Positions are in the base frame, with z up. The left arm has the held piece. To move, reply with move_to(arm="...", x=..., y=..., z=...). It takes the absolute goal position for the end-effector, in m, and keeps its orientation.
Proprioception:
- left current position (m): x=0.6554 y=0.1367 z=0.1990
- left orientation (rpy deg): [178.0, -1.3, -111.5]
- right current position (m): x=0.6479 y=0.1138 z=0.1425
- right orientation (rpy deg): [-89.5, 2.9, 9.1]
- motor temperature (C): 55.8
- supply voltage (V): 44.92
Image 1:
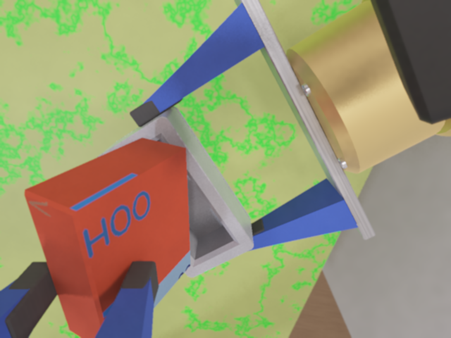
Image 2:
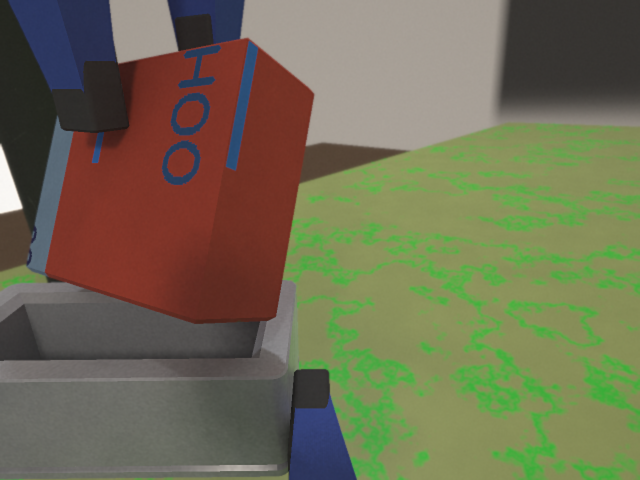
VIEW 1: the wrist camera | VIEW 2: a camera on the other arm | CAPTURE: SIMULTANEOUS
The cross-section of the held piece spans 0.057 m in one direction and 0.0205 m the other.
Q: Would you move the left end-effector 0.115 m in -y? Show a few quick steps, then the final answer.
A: Now at x=0.6554 y=0.1367 z=0.1990
Move by x=0.0000 y=-0.1150 z=0.0000
x: 0.6554 + 0.0000 = 0.6554
y: 0.1367 - 0.1150 = 0.0217
z: 0.1990 + 0.0000 = 0.1990
Answer: move_to(arm="left", x=0.6554, y=0.0217, z=0.1990)
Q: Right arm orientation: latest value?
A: [-89.5, 2.9, 9.1]
